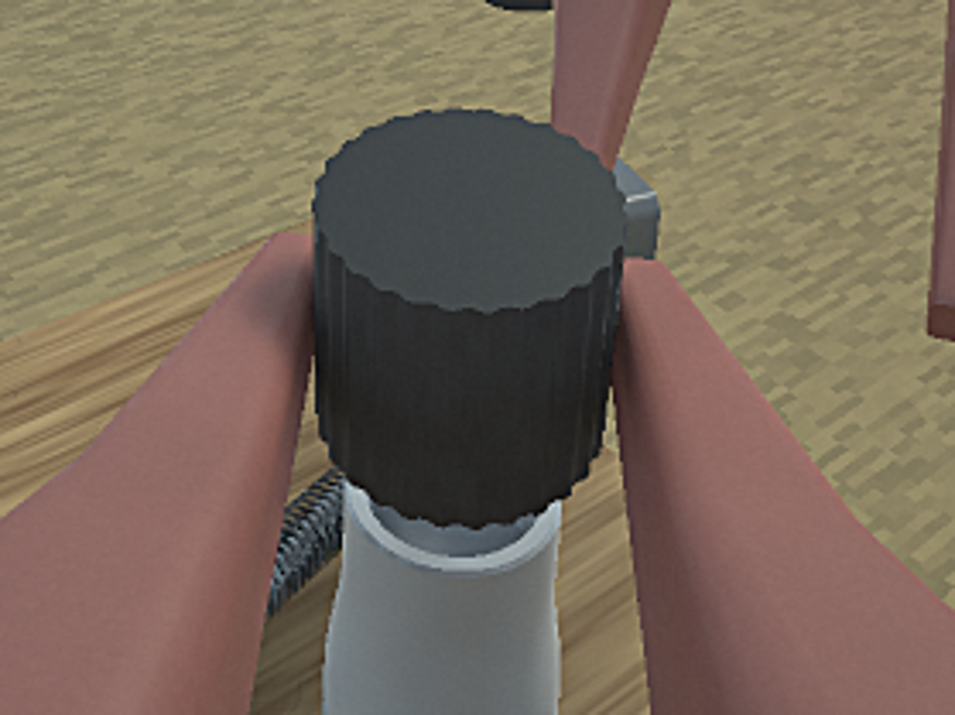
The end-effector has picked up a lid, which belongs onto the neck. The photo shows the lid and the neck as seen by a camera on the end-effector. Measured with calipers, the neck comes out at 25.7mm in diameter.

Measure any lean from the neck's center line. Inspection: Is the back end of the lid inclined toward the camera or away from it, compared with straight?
The back end is inclined 6° toward the camera.
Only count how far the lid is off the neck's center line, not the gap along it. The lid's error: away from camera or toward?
Toward the camera.
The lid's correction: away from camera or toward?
Away from the camera.
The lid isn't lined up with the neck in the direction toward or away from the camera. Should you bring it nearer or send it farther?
Farther
